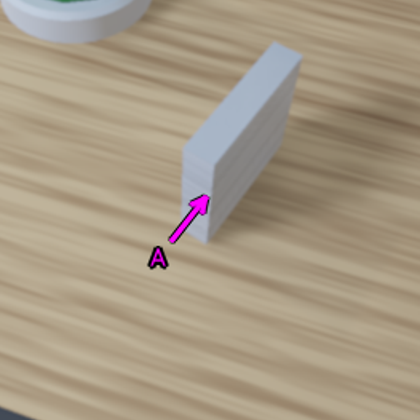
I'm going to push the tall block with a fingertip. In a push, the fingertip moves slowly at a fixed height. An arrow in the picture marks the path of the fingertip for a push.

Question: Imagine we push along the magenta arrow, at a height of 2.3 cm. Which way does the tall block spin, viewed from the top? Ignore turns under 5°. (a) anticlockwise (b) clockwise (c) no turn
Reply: c
